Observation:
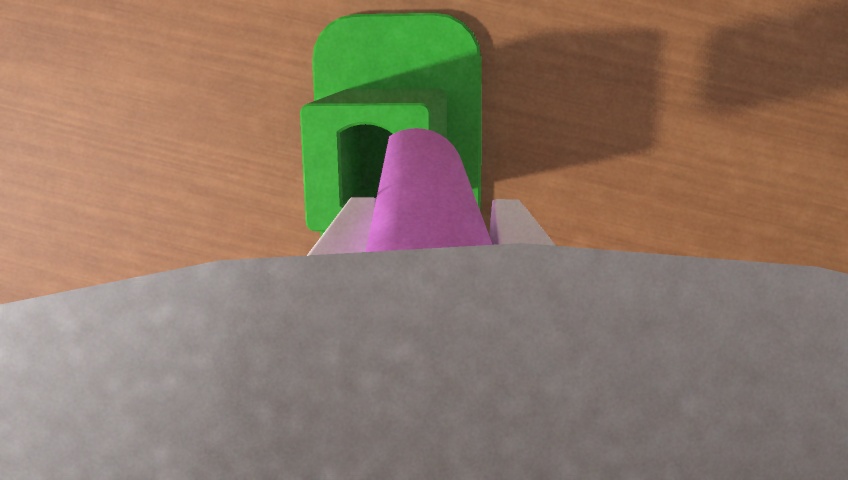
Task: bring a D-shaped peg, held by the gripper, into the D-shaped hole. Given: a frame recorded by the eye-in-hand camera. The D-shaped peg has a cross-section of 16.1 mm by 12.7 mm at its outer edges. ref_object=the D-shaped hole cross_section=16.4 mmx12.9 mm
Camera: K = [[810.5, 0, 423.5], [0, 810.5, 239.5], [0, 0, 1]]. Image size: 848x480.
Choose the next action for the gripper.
Swing the D-shaped peg's rear end 7° to the left, pivoting on its tip. Shift the D-shaped peg 10 mm to the left and 1 mm toward the bottom of the picture. Then slide it straight in.
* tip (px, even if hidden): (416, 175)
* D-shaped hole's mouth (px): (366, 169)
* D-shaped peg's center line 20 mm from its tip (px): (416, 199)
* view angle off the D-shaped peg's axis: 10°
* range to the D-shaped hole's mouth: 14.9 cm
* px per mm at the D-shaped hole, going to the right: 5.4
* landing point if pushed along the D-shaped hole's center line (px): (422, 165)
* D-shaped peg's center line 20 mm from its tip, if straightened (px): (400, 199)
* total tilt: 7°
